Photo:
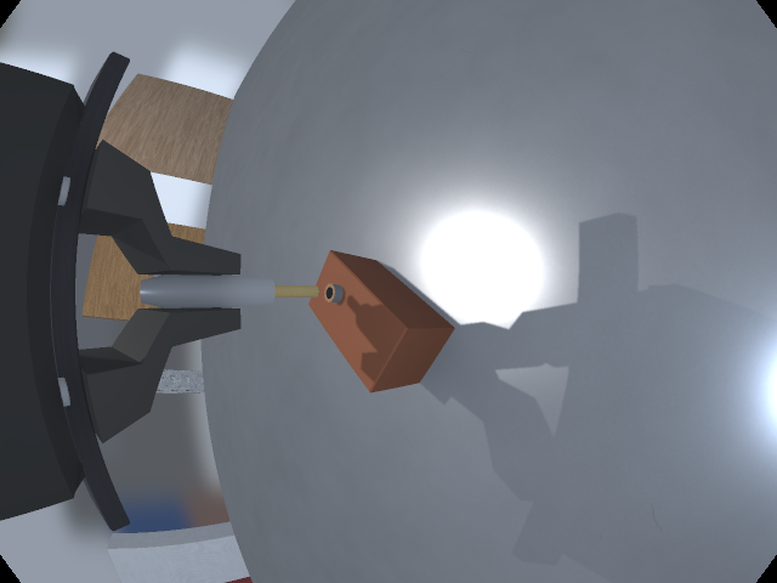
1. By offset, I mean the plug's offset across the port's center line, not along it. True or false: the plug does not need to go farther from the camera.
False
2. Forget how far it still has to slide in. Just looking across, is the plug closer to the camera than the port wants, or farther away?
closer
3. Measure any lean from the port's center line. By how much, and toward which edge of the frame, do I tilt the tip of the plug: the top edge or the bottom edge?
5° toward the bottom edge
